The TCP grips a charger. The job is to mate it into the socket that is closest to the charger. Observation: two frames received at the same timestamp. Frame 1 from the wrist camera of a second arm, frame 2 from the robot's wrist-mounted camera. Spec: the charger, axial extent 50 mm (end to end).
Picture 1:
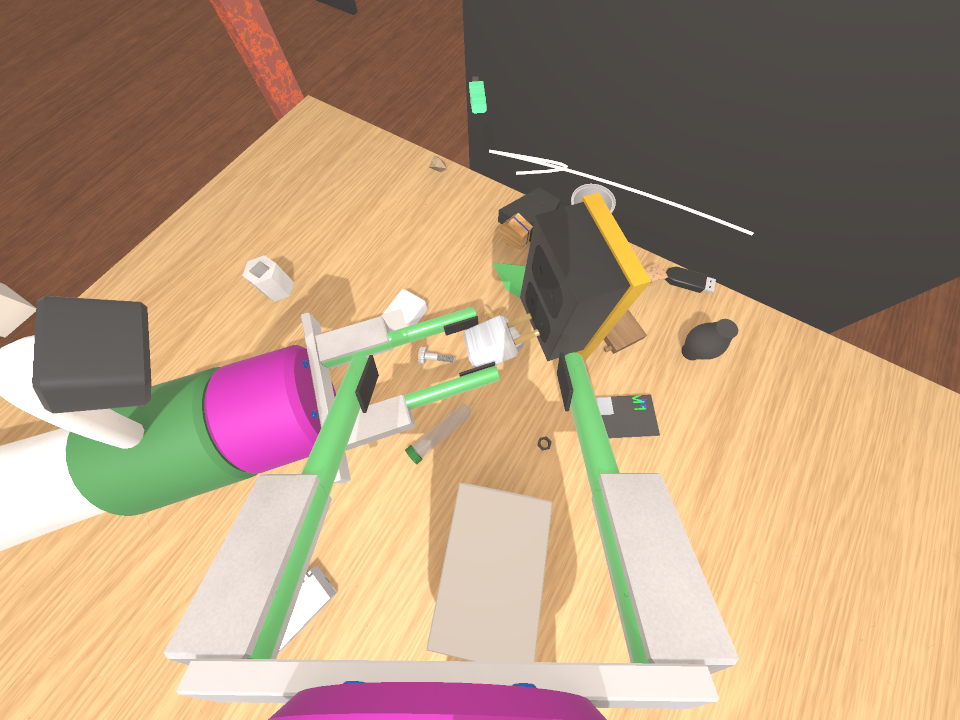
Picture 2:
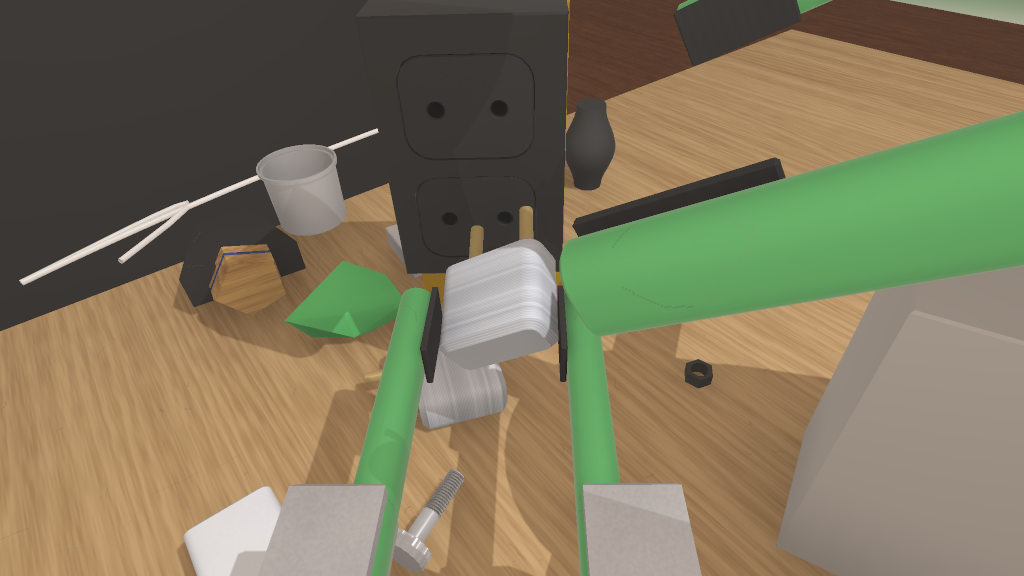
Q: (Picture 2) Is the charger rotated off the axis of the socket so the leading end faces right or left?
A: left
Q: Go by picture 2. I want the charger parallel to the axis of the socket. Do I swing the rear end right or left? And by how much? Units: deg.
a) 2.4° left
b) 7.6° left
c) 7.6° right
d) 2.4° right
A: a
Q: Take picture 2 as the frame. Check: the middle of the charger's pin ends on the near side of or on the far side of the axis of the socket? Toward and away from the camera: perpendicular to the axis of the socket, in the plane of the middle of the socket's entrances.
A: near side
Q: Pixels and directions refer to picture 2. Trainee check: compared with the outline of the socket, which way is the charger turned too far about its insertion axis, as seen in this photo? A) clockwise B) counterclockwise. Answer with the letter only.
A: B
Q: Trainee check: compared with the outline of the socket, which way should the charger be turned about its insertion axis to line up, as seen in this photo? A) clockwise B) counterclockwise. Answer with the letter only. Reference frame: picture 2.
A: A
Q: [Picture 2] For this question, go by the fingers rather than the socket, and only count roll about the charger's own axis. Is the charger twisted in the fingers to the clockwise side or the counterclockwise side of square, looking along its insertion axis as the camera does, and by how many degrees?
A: the counterclockwise side, 28.2 degrees
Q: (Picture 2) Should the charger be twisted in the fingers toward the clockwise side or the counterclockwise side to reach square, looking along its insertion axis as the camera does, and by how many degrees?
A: the clockwise side, 28.2 degrees
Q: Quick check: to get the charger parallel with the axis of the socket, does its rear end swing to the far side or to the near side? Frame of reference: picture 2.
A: near side
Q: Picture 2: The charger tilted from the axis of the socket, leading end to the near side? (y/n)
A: yes
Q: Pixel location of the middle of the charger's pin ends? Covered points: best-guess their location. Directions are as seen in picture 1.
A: (534, 323)
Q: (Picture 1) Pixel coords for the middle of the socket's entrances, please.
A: (537, 312)
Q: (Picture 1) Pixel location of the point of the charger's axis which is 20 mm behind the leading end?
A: (508, 335)
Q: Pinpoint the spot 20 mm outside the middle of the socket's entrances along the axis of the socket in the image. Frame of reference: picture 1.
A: (510, 321)
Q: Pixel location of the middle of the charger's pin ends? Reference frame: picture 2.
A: (501, 219)
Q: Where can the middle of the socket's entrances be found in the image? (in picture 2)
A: (477, 219)
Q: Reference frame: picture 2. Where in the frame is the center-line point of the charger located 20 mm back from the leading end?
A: (500, 267)
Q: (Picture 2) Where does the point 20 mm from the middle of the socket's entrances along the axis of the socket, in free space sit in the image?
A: (472, 253)
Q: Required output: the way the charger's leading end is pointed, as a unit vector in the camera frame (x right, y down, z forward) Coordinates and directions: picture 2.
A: [0.00, -0.83, 0.56]
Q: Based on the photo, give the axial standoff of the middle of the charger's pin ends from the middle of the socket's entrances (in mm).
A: 5.7 mm
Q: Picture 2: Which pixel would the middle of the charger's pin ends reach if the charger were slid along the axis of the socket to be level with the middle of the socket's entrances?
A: (501, 209)
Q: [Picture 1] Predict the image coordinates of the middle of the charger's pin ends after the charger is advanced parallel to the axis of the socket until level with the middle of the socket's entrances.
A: (542, 321)
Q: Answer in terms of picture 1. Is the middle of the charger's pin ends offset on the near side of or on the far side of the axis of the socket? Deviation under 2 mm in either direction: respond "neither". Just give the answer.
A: near side
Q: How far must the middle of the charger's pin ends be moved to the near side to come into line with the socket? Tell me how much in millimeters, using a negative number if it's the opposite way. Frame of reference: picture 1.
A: -6.6
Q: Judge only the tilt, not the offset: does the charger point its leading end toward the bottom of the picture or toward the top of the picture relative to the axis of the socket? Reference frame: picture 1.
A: up
